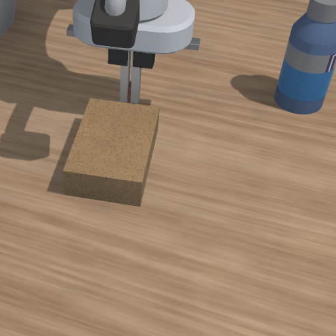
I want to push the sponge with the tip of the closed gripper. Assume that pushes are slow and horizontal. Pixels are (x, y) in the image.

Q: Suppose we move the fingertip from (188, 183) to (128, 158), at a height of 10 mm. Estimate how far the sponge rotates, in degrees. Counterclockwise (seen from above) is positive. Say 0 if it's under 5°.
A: 0
